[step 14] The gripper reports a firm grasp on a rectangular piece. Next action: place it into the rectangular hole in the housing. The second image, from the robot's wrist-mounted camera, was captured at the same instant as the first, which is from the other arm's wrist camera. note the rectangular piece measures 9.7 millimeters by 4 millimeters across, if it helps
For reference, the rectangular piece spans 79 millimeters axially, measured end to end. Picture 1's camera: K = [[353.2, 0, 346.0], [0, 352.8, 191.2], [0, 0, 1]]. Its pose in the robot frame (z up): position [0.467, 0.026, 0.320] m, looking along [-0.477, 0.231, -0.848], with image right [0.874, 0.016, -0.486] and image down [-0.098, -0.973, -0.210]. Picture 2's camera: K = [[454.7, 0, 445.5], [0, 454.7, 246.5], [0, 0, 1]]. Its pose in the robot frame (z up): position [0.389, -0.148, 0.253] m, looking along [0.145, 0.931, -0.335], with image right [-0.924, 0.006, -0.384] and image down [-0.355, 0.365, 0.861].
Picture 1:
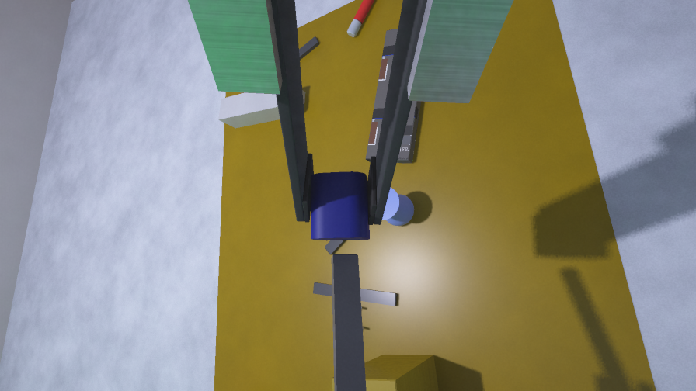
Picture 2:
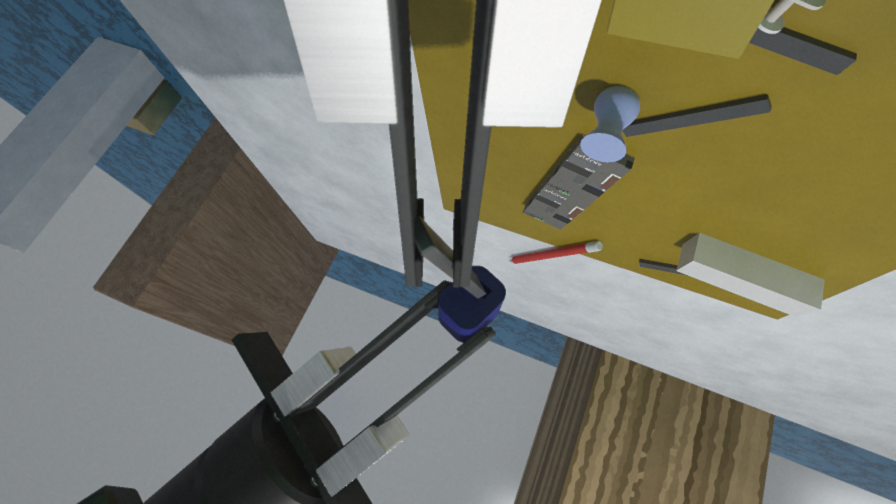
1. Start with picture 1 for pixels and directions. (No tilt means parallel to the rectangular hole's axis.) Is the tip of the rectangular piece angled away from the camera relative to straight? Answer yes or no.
yes
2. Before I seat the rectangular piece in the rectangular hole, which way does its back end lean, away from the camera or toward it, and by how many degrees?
Toward the camera, by 18.6 degrees.
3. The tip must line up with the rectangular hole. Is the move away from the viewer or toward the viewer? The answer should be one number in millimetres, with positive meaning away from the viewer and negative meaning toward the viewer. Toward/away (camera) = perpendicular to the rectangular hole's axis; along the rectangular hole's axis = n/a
+2.6
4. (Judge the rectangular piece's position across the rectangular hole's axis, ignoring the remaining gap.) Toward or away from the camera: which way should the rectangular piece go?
Away from the camera
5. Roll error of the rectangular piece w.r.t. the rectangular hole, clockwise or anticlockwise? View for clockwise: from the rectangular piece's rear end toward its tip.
clockwise
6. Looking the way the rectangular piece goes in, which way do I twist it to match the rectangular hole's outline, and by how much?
Counterclockwise, 19.0°
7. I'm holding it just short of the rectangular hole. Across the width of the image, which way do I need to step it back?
To the right.
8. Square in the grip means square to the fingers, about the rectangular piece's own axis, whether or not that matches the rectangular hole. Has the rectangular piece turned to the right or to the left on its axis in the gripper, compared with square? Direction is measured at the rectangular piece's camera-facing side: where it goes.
left
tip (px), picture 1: (344, 255)
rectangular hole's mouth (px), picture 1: (346, 239)
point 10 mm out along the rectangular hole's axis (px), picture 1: (346, 265)
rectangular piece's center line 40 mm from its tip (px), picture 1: (349, 370)
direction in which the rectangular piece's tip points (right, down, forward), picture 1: [-0.04, -0.88, 0.47]
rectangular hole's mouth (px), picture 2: (479, 286)
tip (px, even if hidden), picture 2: (476, 286)
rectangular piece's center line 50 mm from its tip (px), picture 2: (447, 259)
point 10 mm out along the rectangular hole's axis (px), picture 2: (481, 277)
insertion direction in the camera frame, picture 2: [-0.02, 0.43, 0.90]
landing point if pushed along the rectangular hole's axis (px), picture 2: (475, 291)
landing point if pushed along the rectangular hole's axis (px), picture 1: (344, 239)
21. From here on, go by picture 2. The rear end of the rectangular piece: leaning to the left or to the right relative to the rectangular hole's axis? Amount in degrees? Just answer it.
left, 12.2°
